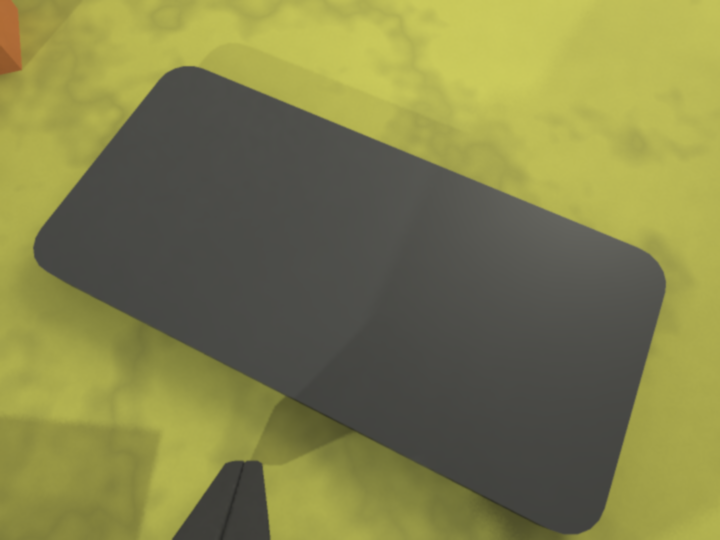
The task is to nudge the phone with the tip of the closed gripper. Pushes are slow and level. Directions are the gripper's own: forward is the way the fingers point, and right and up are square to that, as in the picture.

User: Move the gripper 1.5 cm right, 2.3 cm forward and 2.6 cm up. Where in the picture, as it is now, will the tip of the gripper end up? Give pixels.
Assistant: [318, 318]

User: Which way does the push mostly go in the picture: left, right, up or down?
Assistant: up

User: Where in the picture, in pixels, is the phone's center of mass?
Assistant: [347, 266]

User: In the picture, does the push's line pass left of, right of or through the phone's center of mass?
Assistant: Through it

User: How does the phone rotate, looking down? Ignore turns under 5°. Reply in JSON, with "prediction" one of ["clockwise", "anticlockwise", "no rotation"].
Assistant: {"prediction": "no rotation"}
